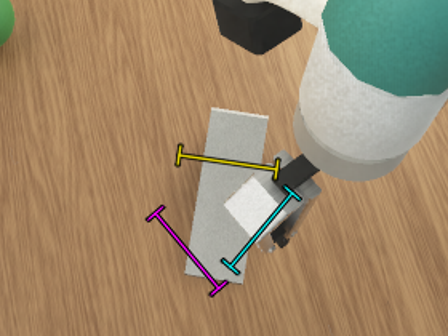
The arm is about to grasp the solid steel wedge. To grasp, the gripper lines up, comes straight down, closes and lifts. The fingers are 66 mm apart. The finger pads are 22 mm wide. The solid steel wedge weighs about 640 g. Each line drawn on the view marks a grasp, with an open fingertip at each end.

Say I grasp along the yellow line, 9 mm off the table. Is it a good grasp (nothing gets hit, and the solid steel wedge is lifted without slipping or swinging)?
Yes.
